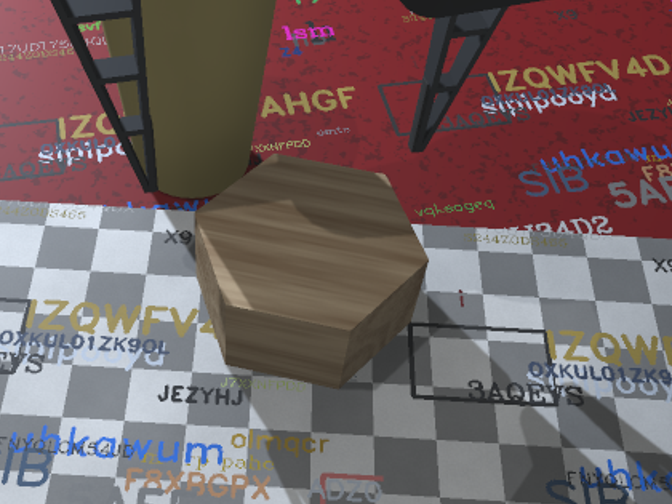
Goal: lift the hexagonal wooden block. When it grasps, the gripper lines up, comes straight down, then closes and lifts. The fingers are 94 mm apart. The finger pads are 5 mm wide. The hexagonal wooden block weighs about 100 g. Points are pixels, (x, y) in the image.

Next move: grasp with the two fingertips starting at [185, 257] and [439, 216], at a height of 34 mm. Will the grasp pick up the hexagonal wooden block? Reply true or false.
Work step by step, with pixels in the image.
Way in: clear.
The fingers overlap it by 3 mm from their tips.
Width at the pads: 72 mm
Once gripped, the pads press on it head-on.
Weight: about 100 g
Center of mass: [305, 269], 2 mm horizontally from the middle of where it's gripped
The pads can hold that.
Answer: true
